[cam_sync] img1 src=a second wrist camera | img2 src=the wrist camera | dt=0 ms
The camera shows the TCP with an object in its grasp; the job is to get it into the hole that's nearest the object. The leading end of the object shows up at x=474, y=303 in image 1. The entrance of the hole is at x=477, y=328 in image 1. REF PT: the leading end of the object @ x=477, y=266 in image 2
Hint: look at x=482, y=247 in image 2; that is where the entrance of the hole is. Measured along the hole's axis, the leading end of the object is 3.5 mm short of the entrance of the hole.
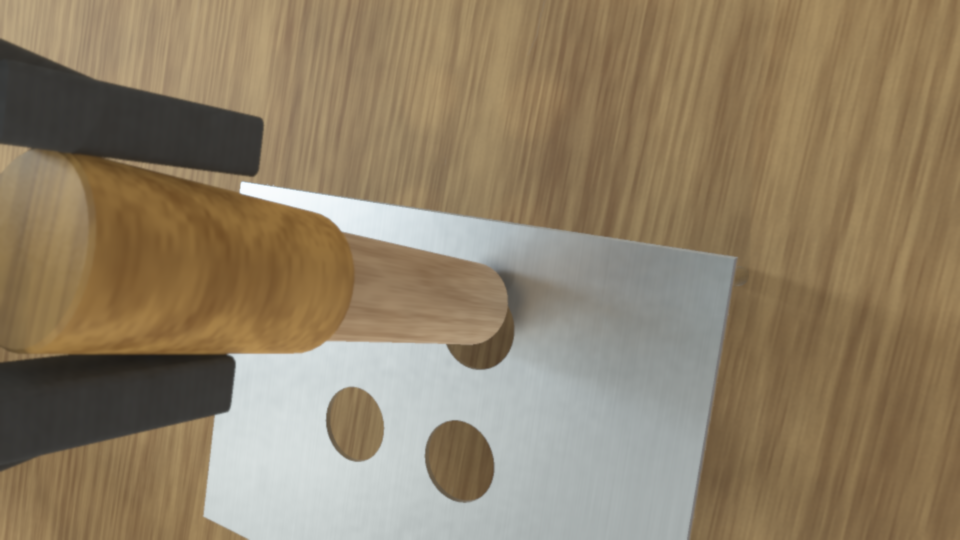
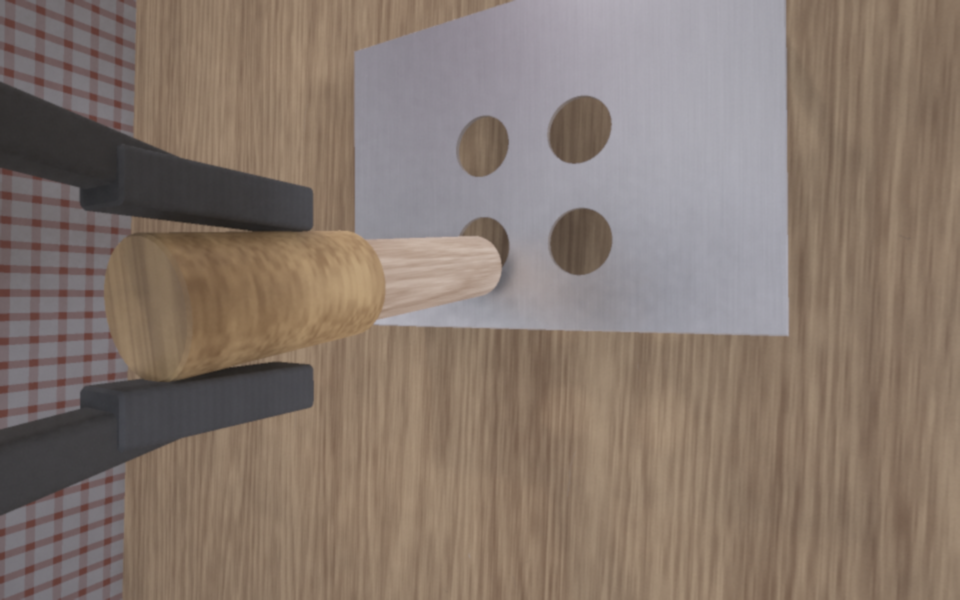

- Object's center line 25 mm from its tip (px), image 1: x=414, y=296
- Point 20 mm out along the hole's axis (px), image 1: x=431, y=336
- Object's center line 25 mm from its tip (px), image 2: x=432, y=272
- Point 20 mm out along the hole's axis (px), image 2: x=448, y=241
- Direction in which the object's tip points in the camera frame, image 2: [0.48, -0.12, 0.87]
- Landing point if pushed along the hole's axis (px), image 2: x=482, y=266
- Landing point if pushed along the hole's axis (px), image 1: x=481, y=302
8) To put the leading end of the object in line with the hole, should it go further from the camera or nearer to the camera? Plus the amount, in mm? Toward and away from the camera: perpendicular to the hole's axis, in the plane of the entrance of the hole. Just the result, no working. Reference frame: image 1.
2 mm further
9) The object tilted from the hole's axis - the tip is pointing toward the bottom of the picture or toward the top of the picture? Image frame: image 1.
Down
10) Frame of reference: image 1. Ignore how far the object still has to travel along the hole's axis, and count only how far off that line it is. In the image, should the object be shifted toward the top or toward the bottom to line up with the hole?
Toward the bottom
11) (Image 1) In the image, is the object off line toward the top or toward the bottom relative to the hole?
Toward the top
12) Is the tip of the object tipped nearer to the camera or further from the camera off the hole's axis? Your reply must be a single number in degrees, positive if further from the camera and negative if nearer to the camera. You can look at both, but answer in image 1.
2
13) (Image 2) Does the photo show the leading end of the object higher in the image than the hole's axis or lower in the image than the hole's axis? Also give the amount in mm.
6 mm lower
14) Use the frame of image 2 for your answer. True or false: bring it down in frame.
False
